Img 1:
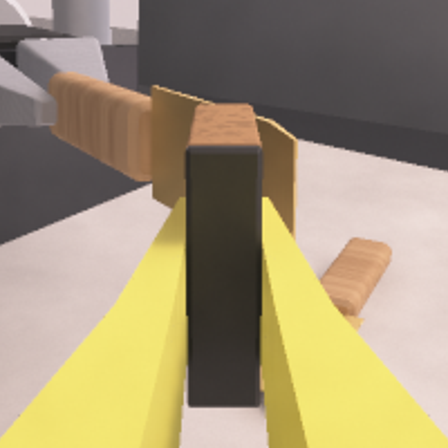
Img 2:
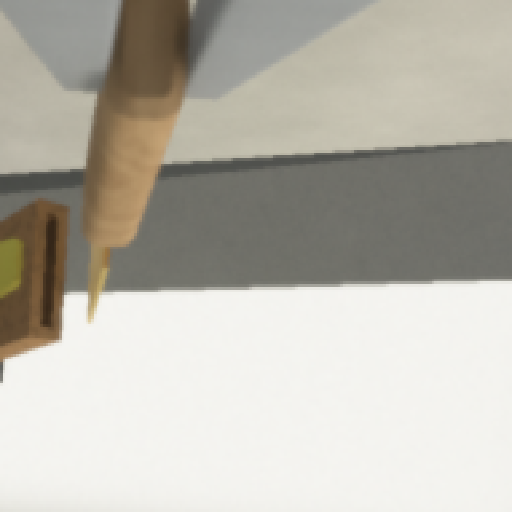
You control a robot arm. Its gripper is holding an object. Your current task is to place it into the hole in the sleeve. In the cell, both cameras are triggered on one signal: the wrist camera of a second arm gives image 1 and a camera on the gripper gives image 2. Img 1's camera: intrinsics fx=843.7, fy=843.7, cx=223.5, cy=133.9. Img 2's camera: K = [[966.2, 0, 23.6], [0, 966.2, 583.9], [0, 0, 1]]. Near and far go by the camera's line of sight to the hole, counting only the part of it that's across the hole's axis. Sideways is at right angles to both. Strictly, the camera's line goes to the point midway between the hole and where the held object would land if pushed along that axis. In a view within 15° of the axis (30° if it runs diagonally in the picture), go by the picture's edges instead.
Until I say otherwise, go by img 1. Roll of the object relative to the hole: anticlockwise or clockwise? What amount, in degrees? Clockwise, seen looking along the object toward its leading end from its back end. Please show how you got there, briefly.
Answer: Across its leading end, its midline runs from (293, 264) to (296, 142)
Matched to the hole, that would run from (293, 264) to (296, 142)
So it's rolled about 0°
Final answer: 0°

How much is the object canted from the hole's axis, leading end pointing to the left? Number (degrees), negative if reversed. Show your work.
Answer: Leading end at (294, 204)
50 mm back along its center line: (167, 148)
If it were straight, that would be at (276, 147)
The difference has a component of 107.2 px to the left
At about 4.48 px/mm, that's 107.2 / 4.48 = 23.9 mm
Its back end leans asin(23.9 / 50) = 29° that way, so its leading end points to the right
Final answer: -29

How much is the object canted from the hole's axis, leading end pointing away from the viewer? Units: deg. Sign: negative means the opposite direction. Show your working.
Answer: Leading end at (294, 204)
50 mm back along its center line: (167, 148)
If it were straight, that would be at (276, 147)
The difference has a component of 22.0 px toward the viewer
At about 4.4 px/mm, that's 22.0 / 4.4 = 5.0 mm
Its back end leans asin(5.0 / 50) = 6° that way, so its leading end points away from the viewer
Final answer: 6
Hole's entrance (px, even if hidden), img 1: (224, 205)
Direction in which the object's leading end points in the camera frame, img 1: [0.49, 0.17, -0.86]
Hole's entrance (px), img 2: (49, 270)
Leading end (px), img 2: (90, 279)
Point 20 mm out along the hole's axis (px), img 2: (93, 250)
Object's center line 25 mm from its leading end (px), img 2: (97, 250)
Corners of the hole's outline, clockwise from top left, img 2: (46, 212), (58, 216), (52, 328), (40, 325)
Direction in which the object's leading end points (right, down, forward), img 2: [0.00, -0.04, 1.00]
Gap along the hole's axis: 0.5 mm
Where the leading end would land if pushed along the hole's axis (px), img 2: (89, 280)
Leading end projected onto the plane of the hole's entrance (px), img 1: (295, 205)
